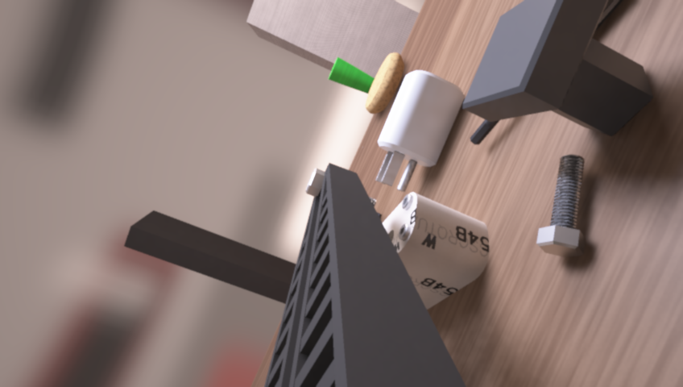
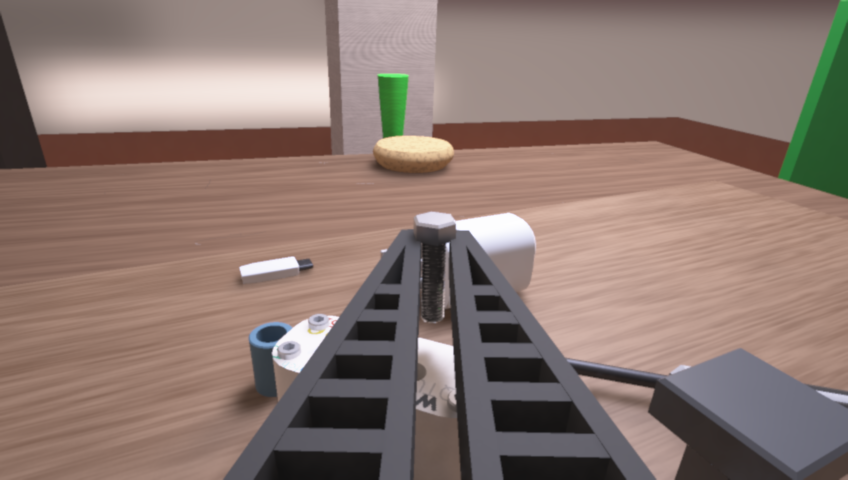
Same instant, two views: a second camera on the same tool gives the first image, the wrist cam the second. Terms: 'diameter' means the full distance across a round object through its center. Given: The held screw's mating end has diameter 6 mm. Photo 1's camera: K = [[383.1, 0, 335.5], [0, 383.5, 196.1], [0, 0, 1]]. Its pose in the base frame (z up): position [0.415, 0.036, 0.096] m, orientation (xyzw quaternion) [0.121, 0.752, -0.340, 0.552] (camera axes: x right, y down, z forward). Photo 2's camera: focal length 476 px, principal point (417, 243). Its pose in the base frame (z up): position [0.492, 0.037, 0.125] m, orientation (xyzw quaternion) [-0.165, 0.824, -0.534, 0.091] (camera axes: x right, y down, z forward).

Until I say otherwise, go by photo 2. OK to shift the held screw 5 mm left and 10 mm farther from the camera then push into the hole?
No. That move goes the wrong way. Shift the held screw 5 mm left and 10 mm closer to the camera. Then slide it straight in.
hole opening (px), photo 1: (389, 239)
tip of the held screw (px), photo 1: (373, 206)
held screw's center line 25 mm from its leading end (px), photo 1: (314, 182)
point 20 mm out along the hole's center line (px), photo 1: (341, 219)
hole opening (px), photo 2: (411, 371)
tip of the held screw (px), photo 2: (432, 317)
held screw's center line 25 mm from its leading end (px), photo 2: (434, 225)
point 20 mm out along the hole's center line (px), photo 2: (413, 300)
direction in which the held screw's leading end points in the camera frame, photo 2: [-0.01, 0.92, 0.39]
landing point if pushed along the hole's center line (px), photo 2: (430, 346)
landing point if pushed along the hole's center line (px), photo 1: (393, 214)
